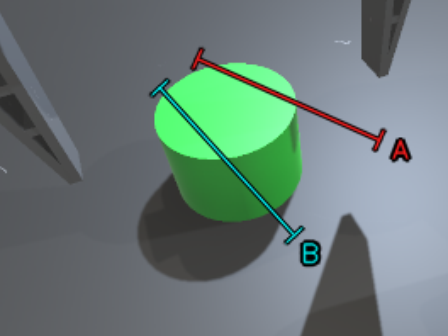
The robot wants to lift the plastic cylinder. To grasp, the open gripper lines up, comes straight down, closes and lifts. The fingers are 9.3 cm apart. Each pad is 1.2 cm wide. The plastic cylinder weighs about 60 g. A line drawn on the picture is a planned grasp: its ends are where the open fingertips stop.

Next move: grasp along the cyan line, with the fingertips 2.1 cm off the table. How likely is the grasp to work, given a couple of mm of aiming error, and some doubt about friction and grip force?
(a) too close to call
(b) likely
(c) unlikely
b
